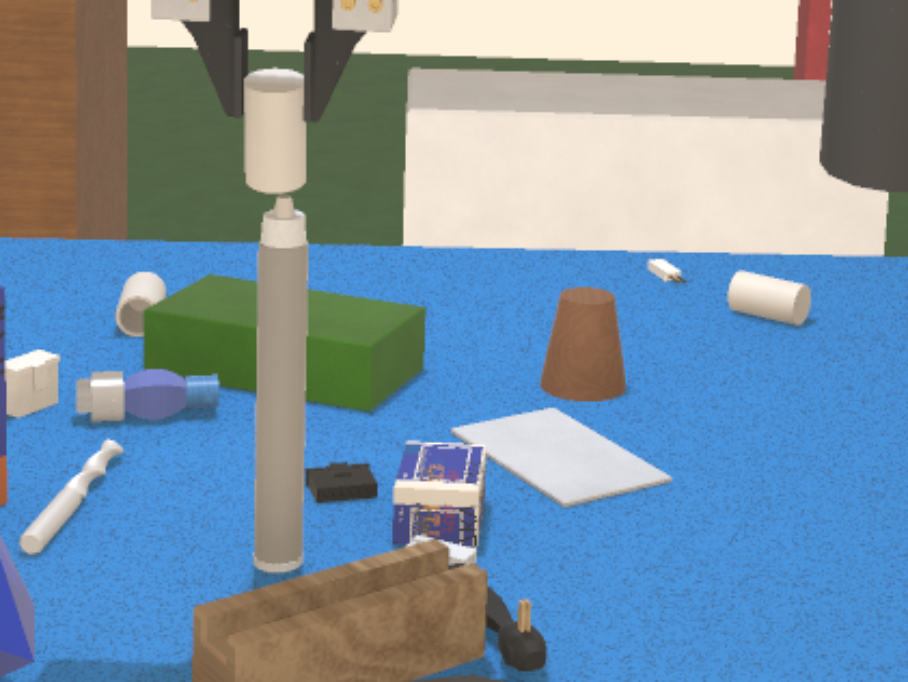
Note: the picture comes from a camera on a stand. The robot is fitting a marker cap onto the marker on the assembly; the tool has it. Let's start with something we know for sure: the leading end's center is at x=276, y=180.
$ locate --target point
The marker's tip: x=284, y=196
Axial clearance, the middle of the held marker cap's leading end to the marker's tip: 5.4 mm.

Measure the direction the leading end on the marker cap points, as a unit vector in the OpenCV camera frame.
[-0.06, 0.92, 0.39]
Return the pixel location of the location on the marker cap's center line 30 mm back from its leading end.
x=275, y=90
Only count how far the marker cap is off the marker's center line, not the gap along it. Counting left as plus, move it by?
-3 mm
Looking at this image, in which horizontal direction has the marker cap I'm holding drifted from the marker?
To the left.
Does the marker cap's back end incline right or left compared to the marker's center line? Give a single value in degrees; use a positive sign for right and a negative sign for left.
-1.3
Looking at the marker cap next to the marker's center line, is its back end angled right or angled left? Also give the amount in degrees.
Left, 1.3 degrees
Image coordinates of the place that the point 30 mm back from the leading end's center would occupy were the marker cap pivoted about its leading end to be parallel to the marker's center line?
x=277, y=83
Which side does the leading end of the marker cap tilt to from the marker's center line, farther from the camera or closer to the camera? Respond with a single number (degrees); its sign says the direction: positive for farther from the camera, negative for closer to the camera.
11.8
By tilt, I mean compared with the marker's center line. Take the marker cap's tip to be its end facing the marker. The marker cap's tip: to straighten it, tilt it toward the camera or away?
Toward, by 11.8°.
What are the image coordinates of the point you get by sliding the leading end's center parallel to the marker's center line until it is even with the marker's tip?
x=275, y=197
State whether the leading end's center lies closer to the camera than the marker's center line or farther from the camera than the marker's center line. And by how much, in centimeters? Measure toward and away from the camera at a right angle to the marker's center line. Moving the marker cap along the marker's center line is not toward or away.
Unclear from this view: probably between 0.3 cm closer and 0.8 cm farther. A closer look or another angle would help.
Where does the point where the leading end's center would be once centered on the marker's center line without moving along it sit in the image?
x=284, y=179
